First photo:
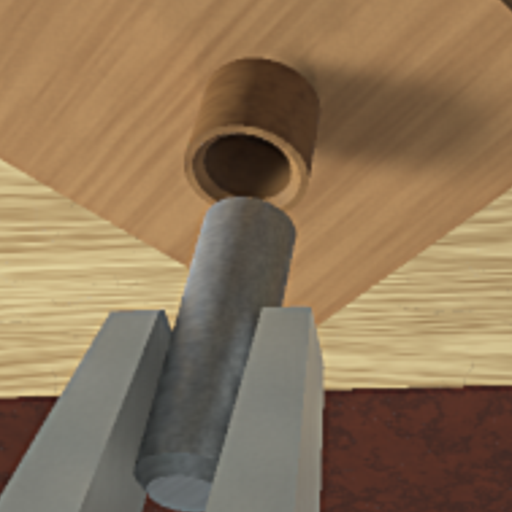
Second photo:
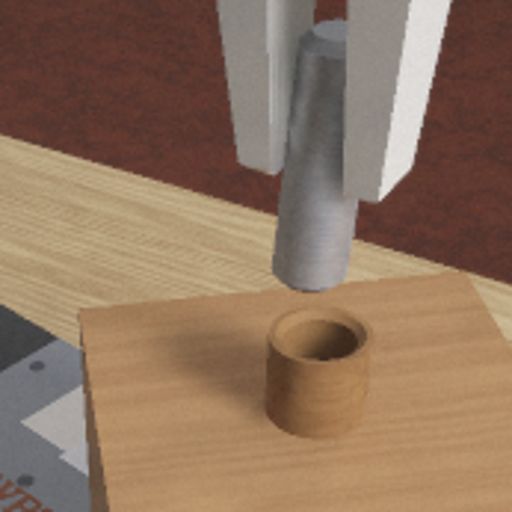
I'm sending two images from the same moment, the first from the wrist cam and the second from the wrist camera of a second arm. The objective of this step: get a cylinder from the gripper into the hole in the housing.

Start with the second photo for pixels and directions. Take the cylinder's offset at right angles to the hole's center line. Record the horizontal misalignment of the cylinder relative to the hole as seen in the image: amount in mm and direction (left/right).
3.2 mm left
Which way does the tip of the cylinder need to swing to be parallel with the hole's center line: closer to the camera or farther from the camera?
farther
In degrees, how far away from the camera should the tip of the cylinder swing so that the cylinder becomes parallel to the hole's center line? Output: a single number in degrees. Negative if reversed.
2
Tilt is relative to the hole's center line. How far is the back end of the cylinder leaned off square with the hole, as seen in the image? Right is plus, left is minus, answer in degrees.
3°
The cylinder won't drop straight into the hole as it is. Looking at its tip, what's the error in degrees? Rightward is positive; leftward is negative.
-3°
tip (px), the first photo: (252, 219)
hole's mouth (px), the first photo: (246, 173)
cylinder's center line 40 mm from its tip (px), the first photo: (197, 450)
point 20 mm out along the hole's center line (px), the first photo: (225, 264)
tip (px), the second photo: (307, 279)
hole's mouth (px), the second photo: (320, 334)
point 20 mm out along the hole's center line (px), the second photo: (328, 242)
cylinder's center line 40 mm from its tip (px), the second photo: (337, 67)
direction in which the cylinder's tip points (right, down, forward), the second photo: [0.03, 0.77, 0.63]
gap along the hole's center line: 11.8 mm
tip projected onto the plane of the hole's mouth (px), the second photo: (303, 332)
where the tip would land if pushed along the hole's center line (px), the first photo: (264, 167)
